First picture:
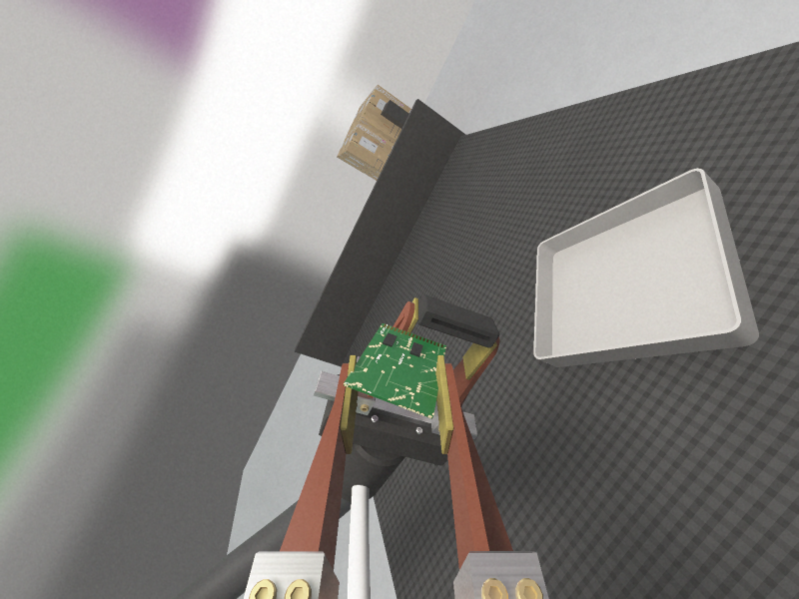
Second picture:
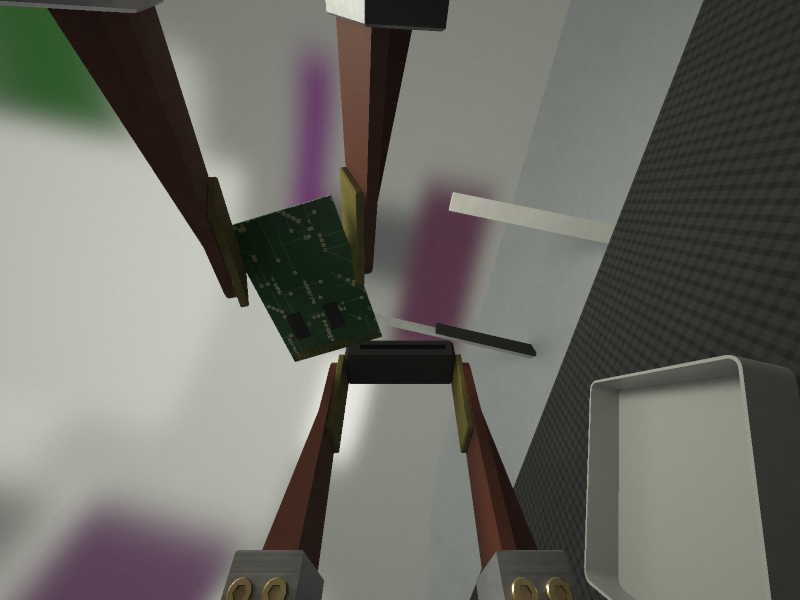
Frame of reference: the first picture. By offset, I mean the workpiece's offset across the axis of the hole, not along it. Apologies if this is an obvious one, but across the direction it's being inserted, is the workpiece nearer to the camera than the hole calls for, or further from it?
nearer
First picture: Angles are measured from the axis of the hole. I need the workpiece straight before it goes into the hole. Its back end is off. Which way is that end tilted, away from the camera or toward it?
Toward the camera.
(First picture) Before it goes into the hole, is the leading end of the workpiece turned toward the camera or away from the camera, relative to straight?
away
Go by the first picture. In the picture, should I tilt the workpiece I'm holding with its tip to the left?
Yes
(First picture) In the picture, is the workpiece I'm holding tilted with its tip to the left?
No
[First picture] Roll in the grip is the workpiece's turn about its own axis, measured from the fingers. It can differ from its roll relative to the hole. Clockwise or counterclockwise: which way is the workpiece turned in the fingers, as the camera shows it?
clockwise
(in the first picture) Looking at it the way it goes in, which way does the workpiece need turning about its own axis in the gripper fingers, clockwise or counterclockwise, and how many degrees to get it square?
15° counterclockwise
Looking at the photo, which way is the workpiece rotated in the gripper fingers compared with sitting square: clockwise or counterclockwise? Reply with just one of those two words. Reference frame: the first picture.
clockwise
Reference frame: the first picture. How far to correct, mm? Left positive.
-26.4 mm
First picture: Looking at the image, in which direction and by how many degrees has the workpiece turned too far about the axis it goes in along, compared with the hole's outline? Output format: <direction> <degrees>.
counterclockwise 7
